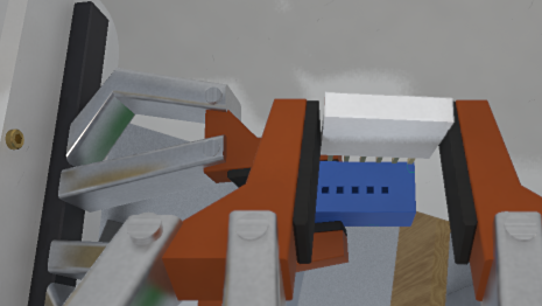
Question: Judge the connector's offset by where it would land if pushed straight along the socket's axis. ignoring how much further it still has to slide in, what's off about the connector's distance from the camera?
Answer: it's too far
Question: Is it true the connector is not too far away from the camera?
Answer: No
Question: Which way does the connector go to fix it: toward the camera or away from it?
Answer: Toward the camera, 3.4 mm.
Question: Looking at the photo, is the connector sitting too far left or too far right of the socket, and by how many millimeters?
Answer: Too far right, 5.1 mm
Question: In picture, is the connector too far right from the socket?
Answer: Yes
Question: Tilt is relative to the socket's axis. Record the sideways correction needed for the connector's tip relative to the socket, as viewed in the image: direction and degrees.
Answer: Right, 6°
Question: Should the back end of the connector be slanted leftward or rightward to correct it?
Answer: It should be slanted leftward.
